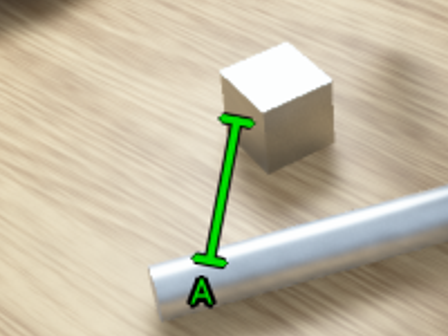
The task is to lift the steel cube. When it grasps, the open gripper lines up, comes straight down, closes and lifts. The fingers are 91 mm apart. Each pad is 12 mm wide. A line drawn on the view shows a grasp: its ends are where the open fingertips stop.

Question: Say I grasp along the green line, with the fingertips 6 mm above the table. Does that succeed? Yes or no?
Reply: No
